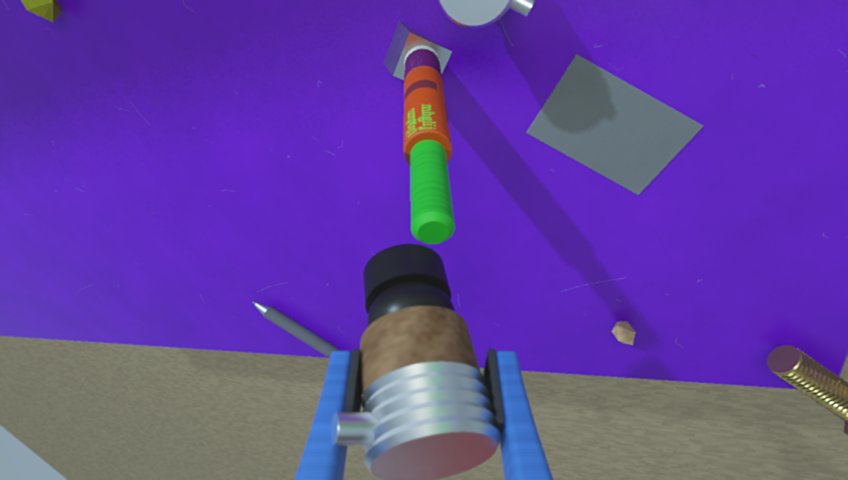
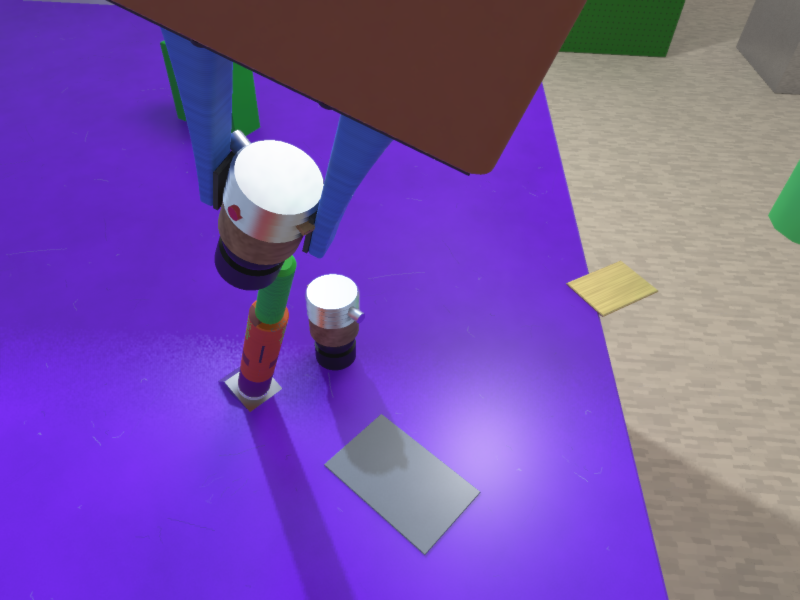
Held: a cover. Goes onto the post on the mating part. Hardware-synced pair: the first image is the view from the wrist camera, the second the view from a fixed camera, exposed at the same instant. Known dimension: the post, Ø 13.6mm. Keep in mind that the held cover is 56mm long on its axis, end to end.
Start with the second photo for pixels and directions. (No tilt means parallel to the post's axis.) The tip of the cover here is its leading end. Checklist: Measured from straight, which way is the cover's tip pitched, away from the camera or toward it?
The tip is pitched 3° away from the camera.
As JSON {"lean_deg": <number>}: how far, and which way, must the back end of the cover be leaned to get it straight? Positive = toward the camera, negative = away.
{"lean_deg": -3}
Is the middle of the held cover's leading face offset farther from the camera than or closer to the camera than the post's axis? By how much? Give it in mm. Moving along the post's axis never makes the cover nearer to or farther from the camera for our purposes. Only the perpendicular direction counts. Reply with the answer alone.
7.5 mm closer
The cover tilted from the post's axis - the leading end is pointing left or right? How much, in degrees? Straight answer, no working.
7 degrees left
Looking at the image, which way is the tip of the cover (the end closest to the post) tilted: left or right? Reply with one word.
left
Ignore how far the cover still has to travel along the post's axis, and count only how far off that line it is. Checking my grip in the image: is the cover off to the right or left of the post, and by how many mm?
Left, 12.6 mm
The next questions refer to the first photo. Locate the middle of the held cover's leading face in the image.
(403, 272)
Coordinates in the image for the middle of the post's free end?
(433, 232)
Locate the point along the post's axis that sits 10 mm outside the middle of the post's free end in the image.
(434, 256)
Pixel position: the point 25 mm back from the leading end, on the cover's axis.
(415, 340)
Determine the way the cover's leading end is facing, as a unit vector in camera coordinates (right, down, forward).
[-0.16, -0.69, 0.71]
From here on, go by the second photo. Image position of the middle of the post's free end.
(280, 260)
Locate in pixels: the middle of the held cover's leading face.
(247, 261)
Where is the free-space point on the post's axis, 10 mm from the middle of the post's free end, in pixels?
(283, 246)
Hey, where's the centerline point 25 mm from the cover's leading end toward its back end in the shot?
(260, 228)
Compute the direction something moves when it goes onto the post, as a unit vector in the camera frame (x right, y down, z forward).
[-0.27, 0.49, 0.83]
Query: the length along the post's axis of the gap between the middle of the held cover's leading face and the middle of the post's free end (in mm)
5.6
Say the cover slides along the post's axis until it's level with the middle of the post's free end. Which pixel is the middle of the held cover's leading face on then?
(246, 269)
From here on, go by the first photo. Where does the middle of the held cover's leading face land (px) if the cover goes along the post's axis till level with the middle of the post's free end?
(403, 259)
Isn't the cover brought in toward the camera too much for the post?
No
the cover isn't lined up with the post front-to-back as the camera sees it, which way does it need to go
forward, toward the camera
